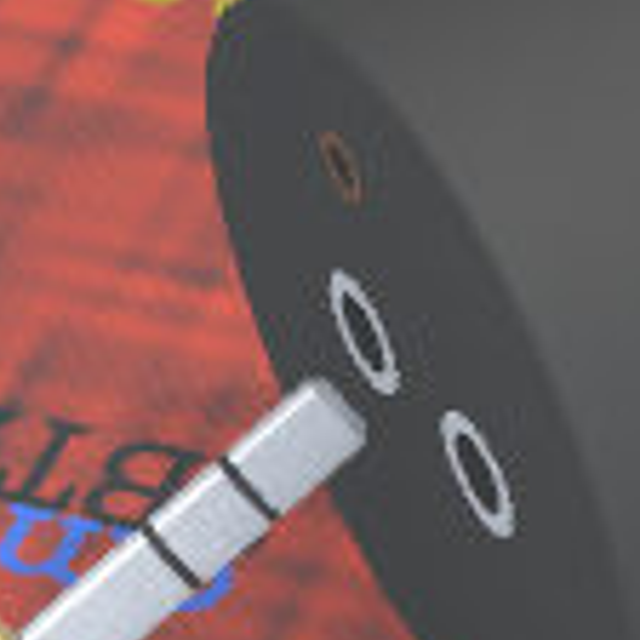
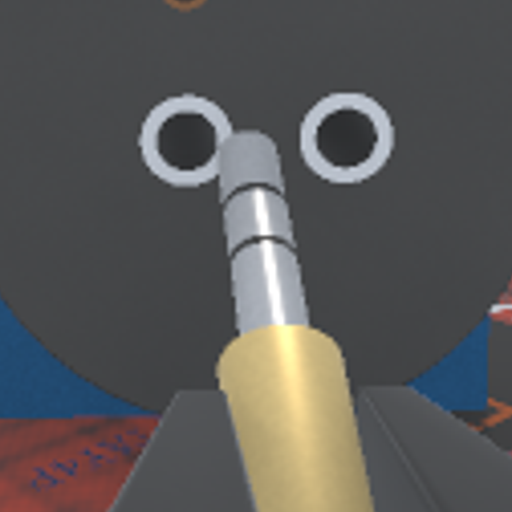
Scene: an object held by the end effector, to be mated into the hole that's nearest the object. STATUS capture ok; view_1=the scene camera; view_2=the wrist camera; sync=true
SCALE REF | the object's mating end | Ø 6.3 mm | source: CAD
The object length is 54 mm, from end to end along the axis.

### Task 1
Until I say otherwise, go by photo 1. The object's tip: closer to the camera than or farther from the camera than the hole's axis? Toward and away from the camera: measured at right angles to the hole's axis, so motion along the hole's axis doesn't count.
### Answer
Closer
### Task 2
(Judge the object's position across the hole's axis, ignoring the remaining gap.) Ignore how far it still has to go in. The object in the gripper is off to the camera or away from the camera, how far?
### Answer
To the camera, 4.2 mm.
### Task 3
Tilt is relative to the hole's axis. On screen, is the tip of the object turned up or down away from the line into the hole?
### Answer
up
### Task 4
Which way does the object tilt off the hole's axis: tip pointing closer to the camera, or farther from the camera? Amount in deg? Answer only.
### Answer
Closer, 19°
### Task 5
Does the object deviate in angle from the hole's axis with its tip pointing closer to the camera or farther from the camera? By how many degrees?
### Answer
Closer, 19°
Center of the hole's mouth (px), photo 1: (363, 333)
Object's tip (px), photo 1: (346, 403)
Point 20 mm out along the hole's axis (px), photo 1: (124, 440)
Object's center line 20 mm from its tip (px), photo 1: (141, 581)
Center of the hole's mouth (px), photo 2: (187, 141)
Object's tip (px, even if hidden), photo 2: (245, 148)
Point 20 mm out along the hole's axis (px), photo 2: (199, 194)
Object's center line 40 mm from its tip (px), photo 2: (294, 461)
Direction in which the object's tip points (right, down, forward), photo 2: [-0.01, -0.57, 0.82]
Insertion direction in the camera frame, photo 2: [0.01, -0.17, 0.98]
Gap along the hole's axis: 4.7 mm
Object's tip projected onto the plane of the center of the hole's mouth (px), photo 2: (241, 137)
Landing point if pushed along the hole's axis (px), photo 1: (401, 377)
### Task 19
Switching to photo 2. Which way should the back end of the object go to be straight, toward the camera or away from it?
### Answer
Toward the camera, by 24°.
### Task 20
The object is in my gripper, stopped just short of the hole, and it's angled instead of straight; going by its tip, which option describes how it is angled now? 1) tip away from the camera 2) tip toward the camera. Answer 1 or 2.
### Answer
2
